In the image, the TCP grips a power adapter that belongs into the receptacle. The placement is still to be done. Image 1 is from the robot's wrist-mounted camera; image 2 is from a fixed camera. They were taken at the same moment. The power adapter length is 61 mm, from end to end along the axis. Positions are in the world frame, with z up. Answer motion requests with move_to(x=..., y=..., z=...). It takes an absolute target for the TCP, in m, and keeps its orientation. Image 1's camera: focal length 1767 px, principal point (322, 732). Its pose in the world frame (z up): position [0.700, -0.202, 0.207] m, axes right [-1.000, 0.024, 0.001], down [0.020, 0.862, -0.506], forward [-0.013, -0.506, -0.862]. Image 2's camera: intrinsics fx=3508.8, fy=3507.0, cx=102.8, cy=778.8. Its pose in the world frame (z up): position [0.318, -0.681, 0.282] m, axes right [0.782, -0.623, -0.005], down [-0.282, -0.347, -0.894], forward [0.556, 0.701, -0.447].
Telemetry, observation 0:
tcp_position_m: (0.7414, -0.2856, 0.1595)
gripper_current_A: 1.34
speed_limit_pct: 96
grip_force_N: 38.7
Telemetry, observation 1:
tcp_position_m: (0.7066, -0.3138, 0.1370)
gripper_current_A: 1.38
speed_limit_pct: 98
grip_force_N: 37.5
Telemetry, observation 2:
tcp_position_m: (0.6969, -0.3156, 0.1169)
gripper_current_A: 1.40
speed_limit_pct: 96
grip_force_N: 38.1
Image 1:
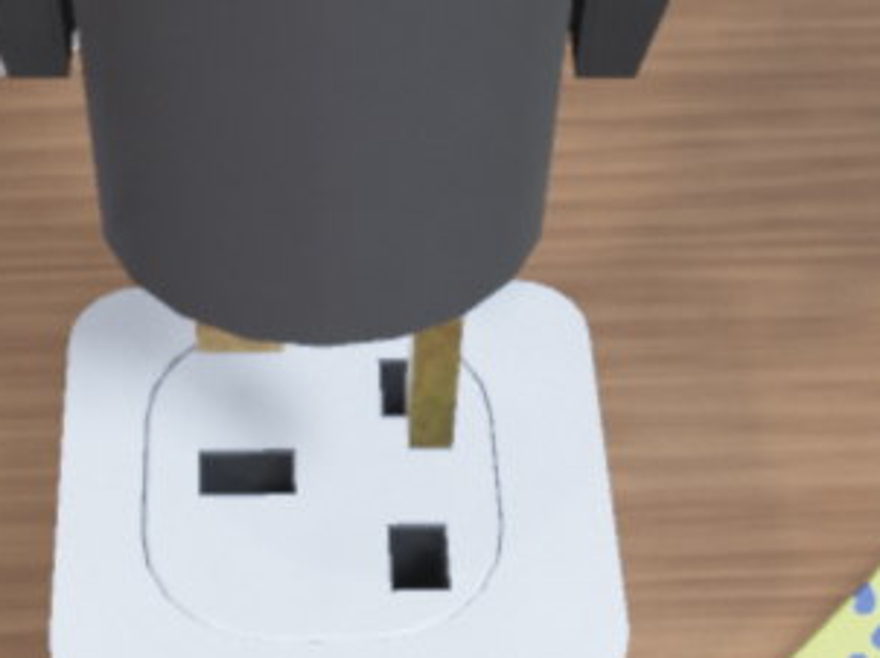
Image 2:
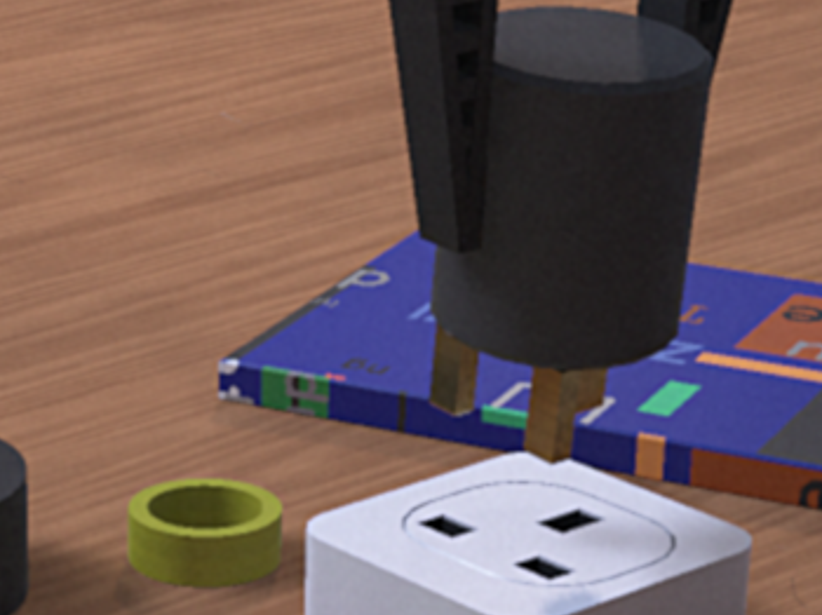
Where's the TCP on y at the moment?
-0.3156 m

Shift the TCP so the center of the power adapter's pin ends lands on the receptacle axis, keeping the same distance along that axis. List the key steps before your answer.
Now at (0.6969, -0.3156, 0.1169)
Move by (0.0002, -0.0003, 0.0000)
x: 0.6969 + 0.0002 = 0.6971
y: -0.3156 - 0.0003 = -0.3159
z: 0.1169 + 0.0000 = 0.1169
Answer: move_to(x=0.6971, y=-0.3159, z=0.1169)

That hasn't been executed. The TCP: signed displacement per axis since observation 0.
(-0.0445, -0.0300, -0.0426)
